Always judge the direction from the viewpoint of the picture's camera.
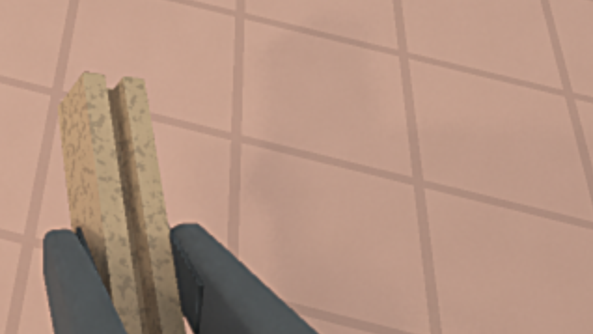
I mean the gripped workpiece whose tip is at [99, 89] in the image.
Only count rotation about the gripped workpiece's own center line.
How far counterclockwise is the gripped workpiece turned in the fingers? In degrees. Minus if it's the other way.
-15
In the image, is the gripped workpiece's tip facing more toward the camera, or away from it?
Away
